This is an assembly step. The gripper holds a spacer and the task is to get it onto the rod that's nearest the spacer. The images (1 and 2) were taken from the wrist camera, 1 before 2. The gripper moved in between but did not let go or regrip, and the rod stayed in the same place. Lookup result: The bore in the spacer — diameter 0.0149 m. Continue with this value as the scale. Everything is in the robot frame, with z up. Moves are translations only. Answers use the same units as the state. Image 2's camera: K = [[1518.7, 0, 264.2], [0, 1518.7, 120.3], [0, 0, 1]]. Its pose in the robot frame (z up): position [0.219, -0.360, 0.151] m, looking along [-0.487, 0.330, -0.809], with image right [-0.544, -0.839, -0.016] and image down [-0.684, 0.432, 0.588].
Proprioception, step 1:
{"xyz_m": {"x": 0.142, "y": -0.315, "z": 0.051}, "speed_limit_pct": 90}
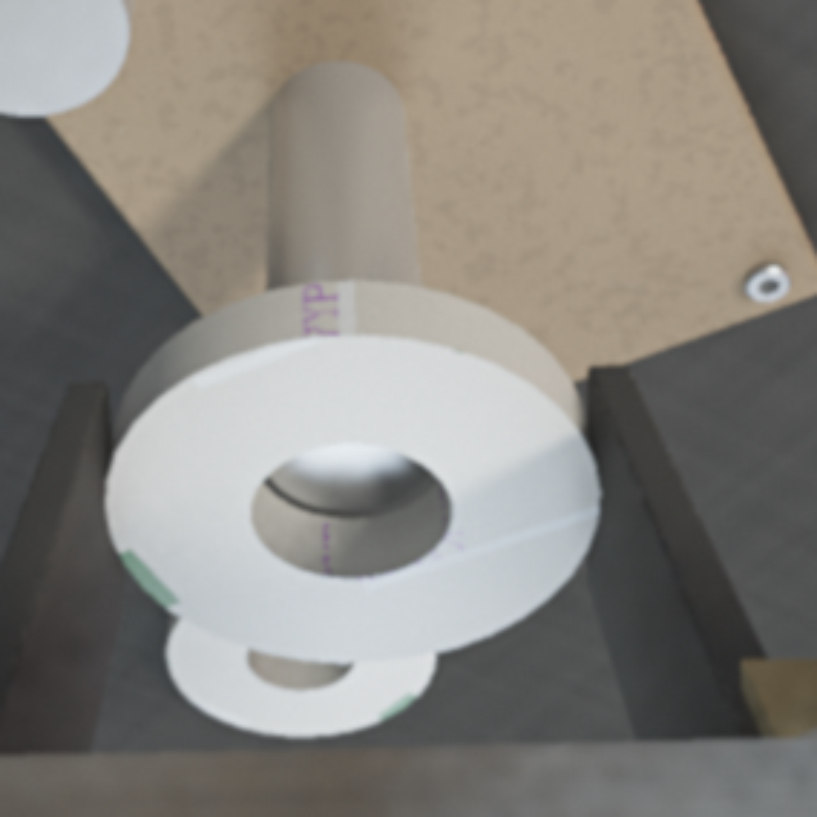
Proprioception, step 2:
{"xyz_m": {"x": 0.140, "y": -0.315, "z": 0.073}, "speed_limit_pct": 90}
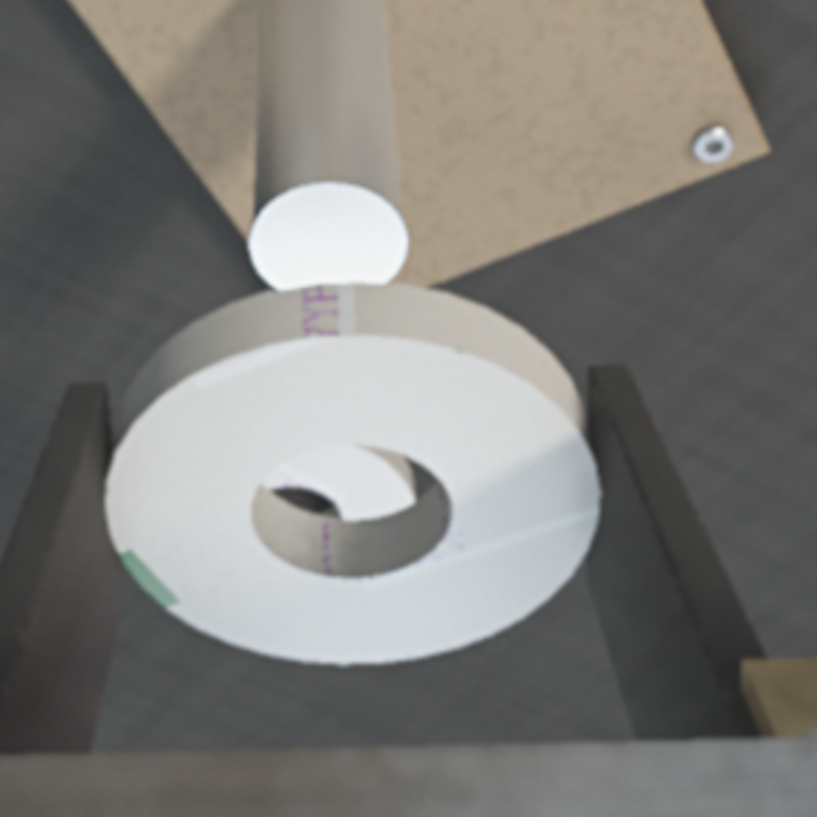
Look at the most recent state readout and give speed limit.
90%
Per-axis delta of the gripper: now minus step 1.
{"x": -0.002, "y": 0.000, "z": 0.022}
